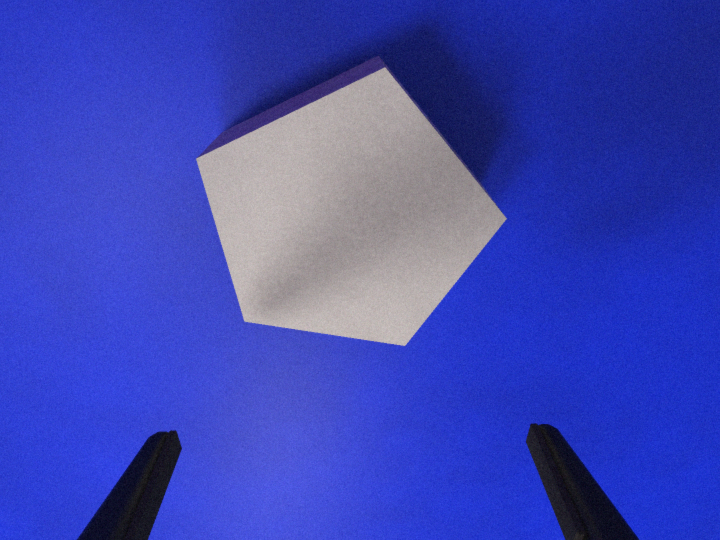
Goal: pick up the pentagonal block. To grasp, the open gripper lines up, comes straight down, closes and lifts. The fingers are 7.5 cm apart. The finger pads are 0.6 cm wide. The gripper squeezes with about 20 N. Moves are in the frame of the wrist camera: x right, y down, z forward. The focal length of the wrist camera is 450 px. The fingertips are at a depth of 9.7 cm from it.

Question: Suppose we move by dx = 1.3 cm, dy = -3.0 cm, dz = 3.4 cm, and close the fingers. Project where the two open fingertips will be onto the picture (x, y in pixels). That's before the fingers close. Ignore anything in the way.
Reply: [270, 292] and [528, 288]

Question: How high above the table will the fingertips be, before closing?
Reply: 1.1 cm

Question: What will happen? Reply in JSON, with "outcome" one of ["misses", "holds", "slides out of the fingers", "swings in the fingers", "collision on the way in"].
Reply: {"outcome": "collision on the way in"}

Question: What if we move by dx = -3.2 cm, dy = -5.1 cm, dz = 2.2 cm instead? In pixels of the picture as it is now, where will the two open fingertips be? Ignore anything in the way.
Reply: [89, 212] and [374, 208]

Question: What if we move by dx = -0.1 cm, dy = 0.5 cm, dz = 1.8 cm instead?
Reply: [202, 432] and [496, 426]
